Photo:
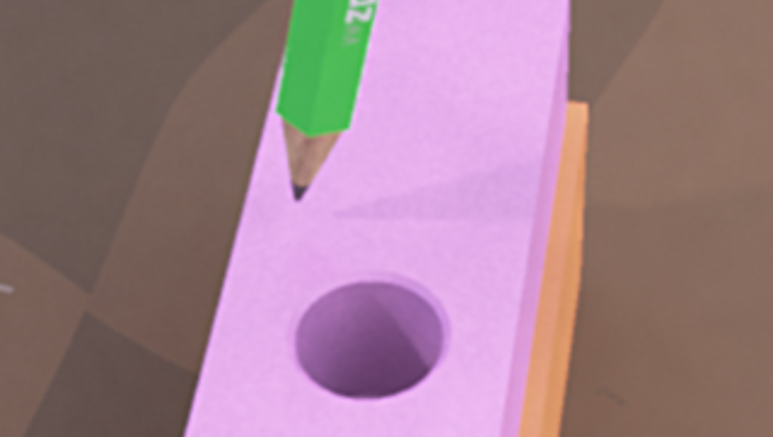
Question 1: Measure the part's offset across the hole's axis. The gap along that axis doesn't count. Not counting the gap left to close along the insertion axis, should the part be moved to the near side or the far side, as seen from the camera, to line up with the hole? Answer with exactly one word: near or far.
near
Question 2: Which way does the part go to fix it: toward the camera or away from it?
Toward the camera, 16 mm.
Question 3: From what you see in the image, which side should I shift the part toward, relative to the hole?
The right
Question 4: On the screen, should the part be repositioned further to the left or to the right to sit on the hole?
It should be repositioned further to the right.
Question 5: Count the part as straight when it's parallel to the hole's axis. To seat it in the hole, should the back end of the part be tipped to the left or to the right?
left
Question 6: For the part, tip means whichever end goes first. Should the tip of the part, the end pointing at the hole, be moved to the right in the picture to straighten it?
Yes
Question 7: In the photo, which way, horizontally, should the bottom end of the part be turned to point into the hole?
Right
